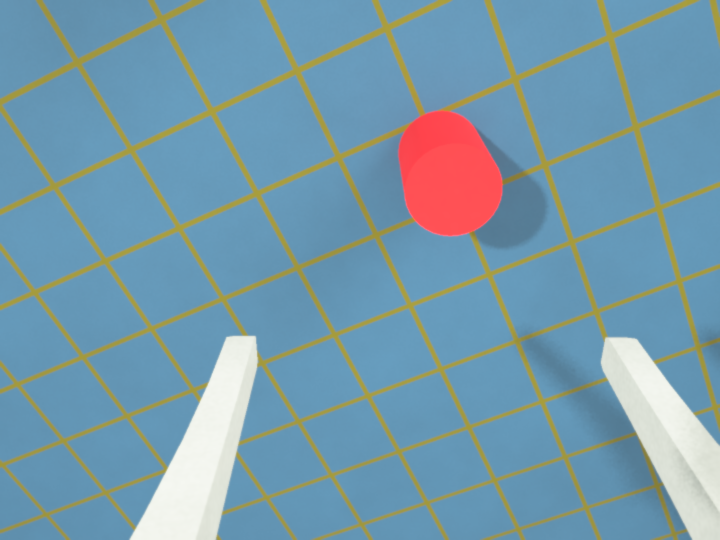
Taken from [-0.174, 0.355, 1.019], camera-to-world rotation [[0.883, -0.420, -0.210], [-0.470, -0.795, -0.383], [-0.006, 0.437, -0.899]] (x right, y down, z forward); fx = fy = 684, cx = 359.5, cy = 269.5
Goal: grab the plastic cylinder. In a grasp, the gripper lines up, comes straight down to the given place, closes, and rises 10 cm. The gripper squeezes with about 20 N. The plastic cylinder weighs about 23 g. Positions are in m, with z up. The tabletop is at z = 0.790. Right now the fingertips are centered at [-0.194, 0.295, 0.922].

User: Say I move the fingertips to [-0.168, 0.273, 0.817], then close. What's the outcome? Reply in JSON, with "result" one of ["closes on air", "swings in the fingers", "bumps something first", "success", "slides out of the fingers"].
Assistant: {"result": "bumps something first"}

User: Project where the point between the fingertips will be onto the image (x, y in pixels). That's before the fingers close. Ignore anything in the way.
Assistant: [507, 187]

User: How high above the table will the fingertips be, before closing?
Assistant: 0.027 m

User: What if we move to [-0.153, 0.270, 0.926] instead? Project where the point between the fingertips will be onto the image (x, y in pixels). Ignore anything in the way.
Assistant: [719, 379]

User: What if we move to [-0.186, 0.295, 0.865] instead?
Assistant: [439, 208]

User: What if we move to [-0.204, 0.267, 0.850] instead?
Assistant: [417, 298]

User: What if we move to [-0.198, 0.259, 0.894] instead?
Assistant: [468, 409]

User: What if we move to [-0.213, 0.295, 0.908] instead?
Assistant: [332, 350]
